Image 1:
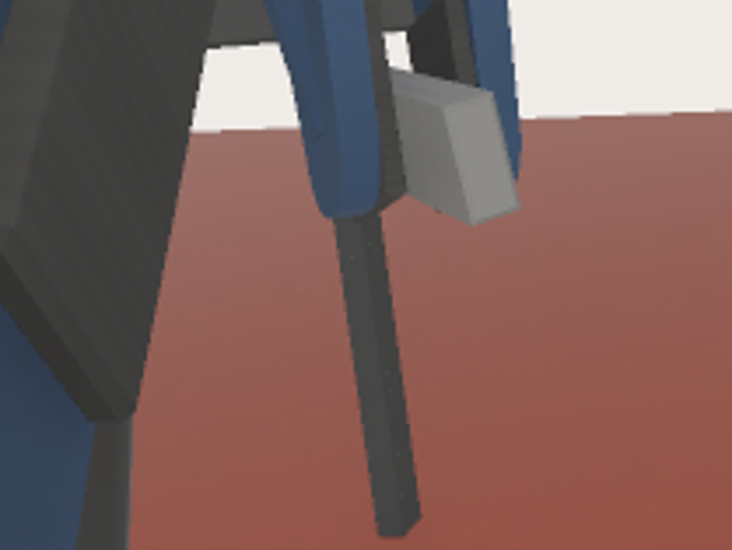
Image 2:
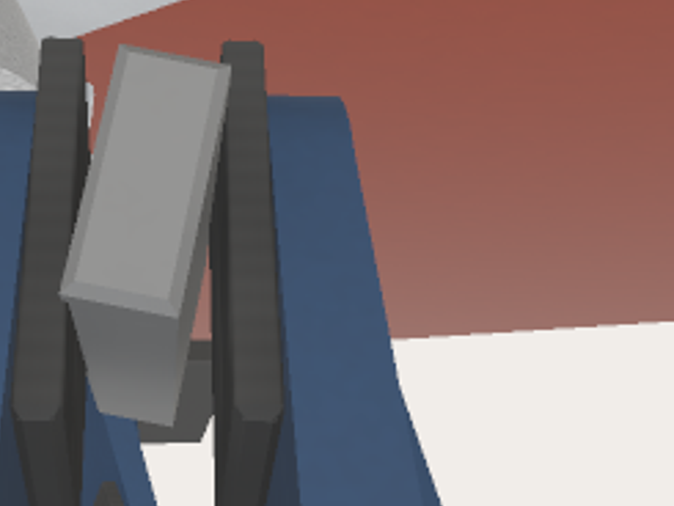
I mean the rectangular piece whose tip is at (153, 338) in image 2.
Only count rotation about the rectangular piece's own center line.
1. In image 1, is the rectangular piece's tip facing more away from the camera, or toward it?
Toward

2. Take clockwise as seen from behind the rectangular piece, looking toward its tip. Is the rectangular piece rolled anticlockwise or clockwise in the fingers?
Clockwise

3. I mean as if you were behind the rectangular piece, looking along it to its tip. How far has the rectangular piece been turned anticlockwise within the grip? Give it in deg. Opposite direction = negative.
-11

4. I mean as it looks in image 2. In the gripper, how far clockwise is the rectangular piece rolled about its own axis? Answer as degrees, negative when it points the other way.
11

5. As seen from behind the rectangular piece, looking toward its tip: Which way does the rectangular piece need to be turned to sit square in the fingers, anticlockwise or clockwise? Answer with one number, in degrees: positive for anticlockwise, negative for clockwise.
11

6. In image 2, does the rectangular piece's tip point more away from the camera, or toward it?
Away
